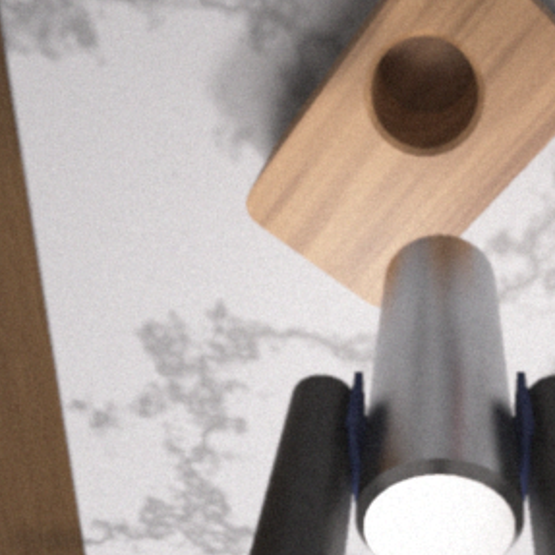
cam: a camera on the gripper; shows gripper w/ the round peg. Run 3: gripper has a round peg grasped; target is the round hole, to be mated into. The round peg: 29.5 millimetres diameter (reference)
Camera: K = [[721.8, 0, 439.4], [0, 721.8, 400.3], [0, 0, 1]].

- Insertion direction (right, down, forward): [0.00, -0.62, 0.79]
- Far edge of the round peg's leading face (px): (438, 323)
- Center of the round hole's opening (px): (424, 96)
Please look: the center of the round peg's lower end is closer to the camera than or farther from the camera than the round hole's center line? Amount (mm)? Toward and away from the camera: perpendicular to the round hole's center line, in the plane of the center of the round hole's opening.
Farther, 28 mm
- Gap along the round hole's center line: 70 mm
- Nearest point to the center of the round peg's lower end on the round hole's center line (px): (419, 179)
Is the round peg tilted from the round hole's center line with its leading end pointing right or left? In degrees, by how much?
0°
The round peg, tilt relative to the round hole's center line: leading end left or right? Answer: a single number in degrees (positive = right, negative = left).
0
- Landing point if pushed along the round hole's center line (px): (440, 182)
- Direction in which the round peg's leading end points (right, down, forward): [0.00, -0.62, 0.79]
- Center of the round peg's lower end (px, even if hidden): (439, 282)
